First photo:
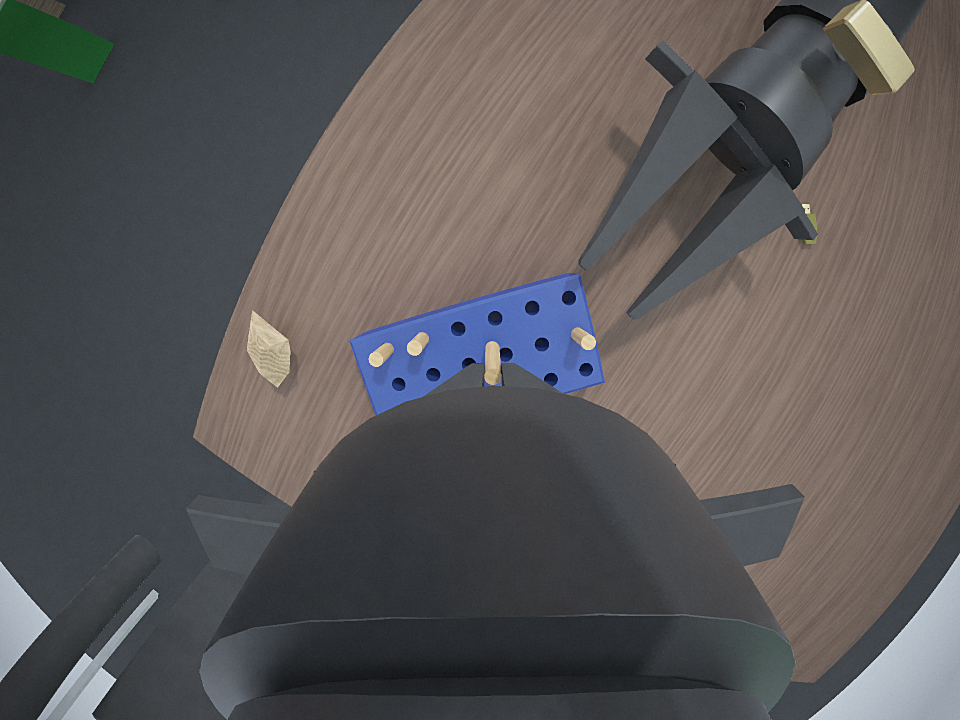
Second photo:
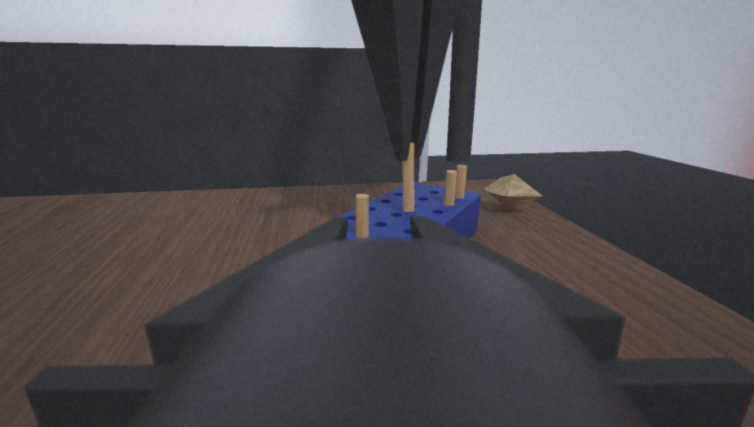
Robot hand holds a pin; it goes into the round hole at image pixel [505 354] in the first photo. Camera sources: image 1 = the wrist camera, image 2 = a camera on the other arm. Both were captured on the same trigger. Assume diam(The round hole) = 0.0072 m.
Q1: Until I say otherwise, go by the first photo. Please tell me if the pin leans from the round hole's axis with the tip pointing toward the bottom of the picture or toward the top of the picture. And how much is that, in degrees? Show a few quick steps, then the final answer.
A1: Tip at x=492, y=348
30 mm back along its center line: x=492, y=368
If it were straight, that would be at x=493, y=362
The difference has a component of 6.0 px toward the bottom of the picture
At about 2.35 px/mm, that's 6.0 / 2.35 = 2.6 mm
Its tail end leans asin(2.6 / 30) = 5° that way, so its tip points toward the top of the picture
Final answer: 5 degrees up
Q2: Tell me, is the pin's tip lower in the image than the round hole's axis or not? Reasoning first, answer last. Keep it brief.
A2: Tip at x=492, y=348, round hole at x=505, y=354
Gap along the axis ≈ 2.5 mm
Pushed straight in, it lands at x=492, y=347
Its miss has a component of 7.5 px toward the top of the picture
Scale that way ≈ 2.0 px/mm
Offset = 7.5 / 2.0 = 3.8 mm
Final answer: no
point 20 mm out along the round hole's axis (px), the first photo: x=507, y=364
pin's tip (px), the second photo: x=408, y=210
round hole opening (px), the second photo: x=396, y=214
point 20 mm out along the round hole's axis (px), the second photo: x=397, y=182
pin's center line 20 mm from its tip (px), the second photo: x=408, y=177
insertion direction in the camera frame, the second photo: [-0.01, 0.94, 0.35]
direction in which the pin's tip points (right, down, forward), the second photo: [0.04, 0.96, 0.29]
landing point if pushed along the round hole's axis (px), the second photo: x=408, y=214
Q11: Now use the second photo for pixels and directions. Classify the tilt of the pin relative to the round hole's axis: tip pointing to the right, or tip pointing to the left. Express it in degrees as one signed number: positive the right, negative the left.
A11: 3
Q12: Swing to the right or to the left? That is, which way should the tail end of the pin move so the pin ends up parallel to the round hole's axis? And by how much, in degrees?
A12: 3 degrees right
